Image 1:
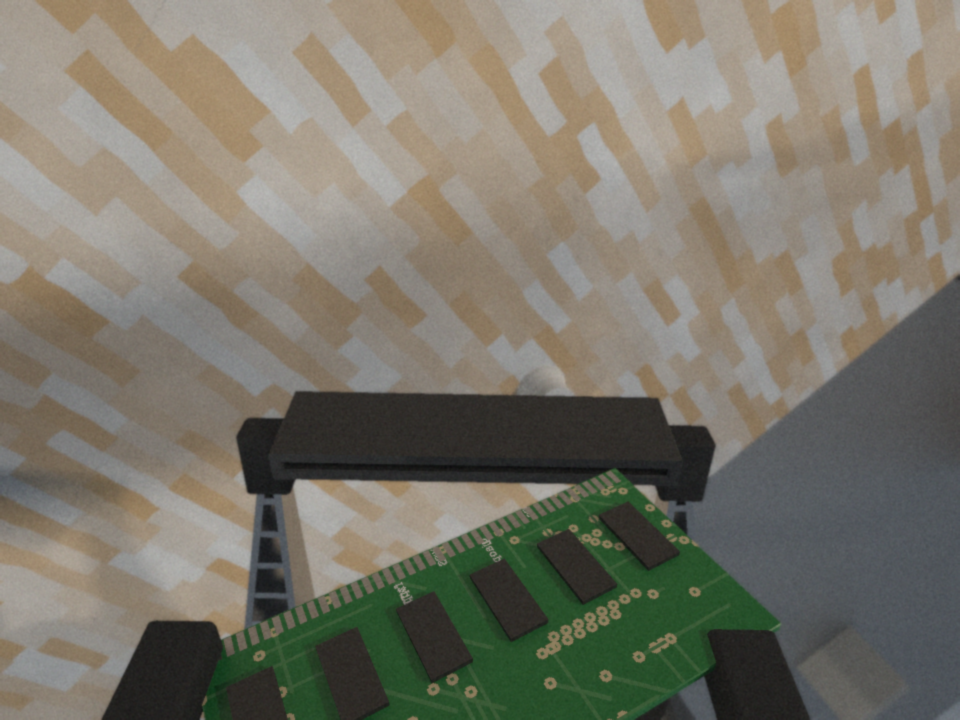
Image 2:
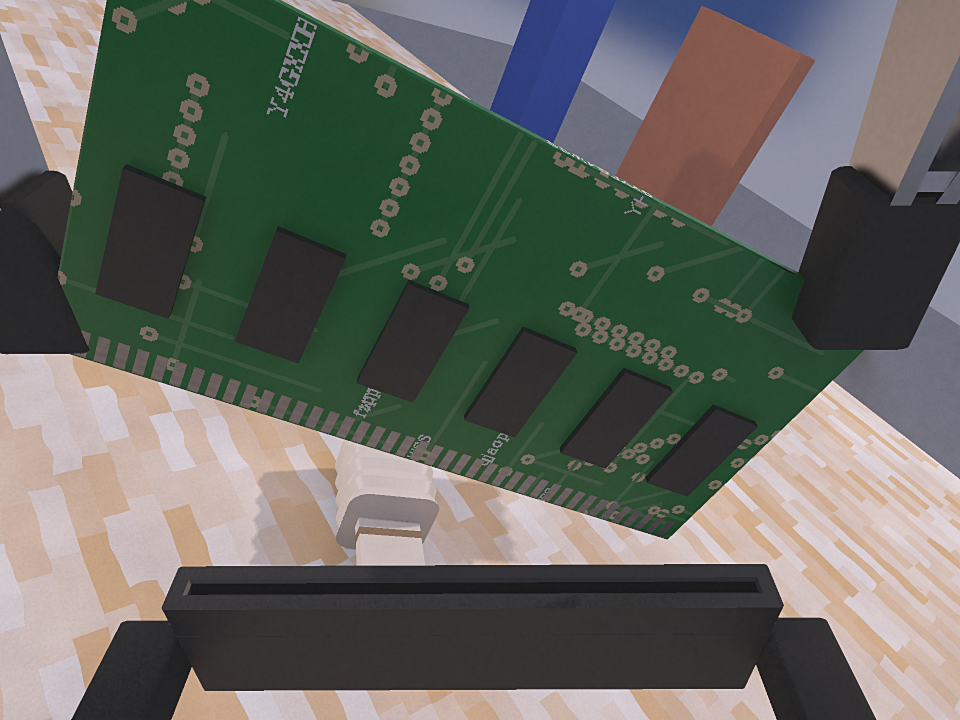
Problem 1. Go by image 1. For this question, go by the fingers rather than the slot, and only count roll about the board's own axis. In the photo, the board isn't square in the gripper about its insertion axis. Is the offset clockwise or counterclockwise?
Counterclockwise
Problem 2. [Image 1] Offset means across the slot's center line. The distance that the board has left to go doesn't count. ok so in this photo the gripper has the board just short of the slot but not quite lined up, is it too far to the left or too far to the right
too far to the left
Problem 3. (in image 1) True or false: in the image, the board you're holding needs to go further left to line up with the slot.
False
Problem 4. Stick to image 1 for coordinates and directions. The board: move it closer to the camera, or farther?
Farther
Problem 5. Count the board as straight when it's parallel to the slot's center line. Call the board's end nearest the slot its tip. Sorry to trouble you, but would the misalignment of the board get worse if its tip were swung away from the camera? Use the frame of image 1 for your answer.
Yes
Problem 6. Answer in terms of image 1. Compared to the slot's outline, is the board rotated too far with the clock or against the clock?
against
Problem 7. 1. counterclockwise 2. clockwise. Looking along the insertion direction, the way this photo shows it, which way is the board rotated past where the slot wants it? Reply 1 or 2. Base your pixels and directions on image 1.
1
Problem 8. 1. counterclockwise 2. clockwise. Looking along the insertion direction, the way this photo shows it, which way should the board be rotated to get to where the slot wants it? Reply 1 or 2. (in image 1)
2
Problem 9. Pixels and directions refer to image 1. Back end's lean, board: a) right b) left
a
